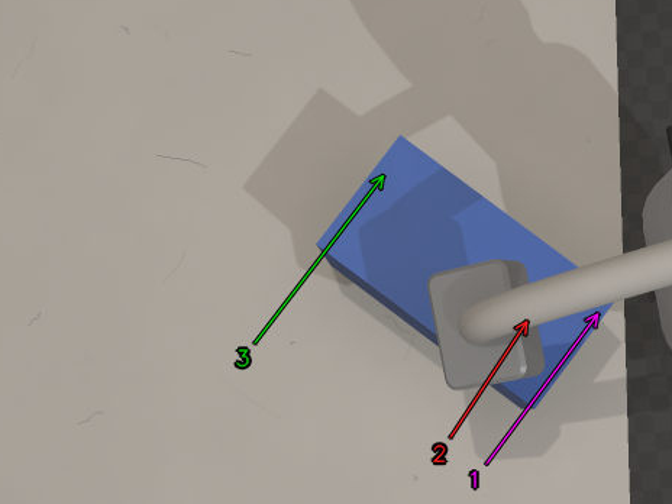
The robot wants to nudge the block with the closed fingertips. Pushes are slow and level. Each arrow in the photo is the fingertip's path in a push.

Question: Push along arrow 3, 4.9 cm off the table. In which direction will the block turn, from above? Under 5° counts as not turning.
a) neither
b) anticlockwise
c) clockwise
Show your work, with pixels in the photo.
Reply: The push goes from (254, 343) to (383, 176).
In the photo, it goes mostly up.
The center of mass is at (464, 280). Projected to the push's height, it's at (465, 276).
The push's line passes left of the center of mass.
Pushing up, left of the center of mass, turns it clockwise.
Answer: c
